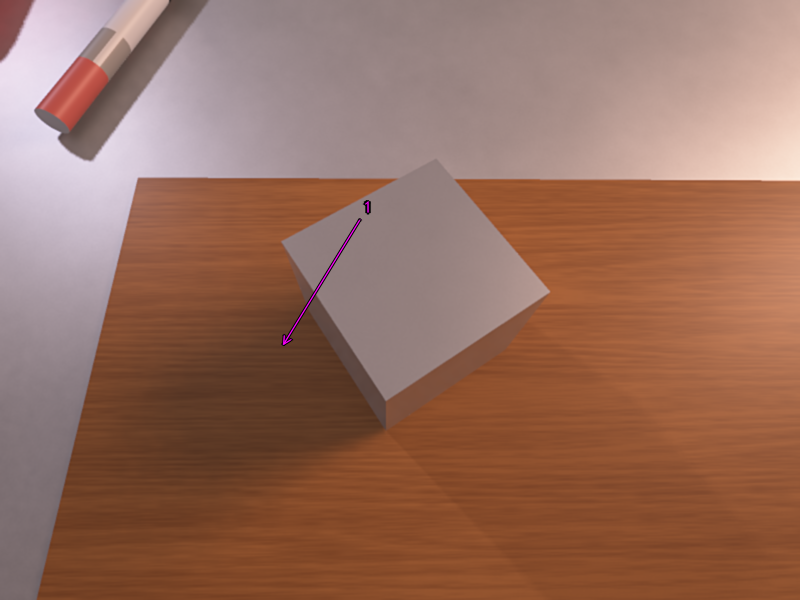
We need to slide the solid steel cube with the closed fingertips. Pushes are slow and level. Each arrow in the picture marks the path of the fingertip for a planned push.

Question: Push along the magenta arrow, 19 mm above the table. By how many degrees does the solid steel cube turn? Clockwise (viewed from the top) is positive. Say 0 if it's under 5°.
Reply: -25
